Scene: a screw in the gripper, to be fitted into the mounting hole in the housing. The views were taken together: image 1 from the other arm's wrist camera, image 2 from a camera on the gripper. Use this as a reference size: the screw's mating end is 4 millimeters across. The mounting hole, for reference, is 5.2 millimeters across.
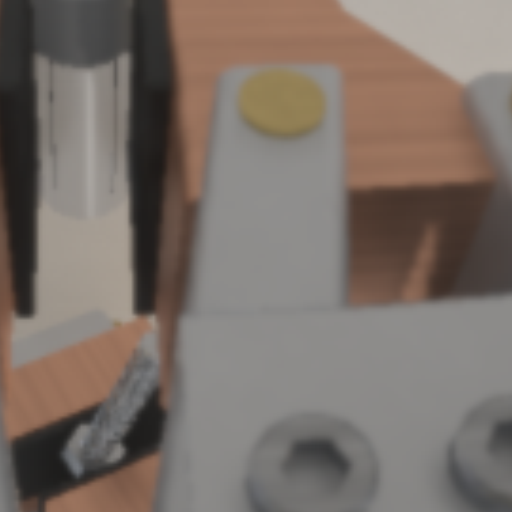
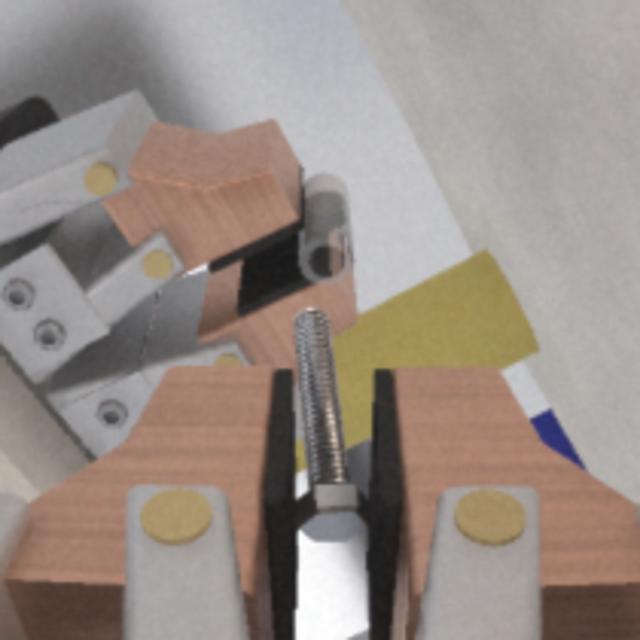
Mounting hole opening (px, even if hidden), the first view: (83, 184)
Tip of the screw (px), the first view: (158, 344)
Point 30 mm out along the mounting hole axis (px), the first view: (84, 368)
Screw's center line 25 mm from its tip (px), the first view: (90, 458)
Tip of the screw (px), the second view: (311, 319)
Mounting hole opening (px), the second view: (326, 261)
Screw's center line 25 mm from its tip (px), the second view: (333, 526)
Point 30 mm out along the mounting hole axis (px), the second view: (330, 388)
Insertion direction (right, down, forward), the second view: [-0.01, -0.59, 0.80]
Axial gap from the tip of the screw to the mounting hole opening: 2.82 cm
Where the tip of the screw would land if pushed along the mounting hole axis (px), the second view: (311, 211)
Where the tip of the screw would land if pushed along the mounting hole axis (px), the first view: (174, 168)
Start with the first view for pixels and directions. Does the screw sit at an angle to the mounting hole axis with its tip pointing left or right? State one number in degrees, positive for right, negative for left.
16
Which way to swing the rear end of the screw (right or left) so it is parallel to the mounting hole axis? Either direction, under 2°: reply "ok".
Right
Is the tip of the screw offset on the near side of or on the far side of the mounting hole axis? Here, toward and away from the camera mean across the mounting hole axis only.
Far side
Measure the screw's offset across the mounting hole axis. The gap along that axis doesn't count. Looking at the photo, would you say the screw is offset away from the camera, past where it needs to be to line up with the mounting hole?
Yes
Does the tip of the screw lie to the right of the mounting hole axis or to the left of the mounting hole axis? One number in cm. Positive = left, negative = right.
-0.76
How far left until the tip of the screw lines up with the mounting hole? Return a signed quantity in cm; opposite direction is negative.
0.76
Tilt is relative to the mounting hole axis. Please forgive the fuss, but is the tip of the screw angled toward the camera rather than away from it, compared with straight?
No
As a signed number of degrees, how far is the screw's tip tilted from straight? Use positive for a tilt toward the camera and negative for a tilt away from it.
-5°
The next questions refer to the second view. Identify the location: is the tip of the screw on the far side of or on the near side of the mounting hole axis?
Near side
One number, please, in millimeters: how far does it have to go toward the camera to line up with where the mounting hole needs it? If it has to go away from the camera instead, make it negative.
-7.7 mm
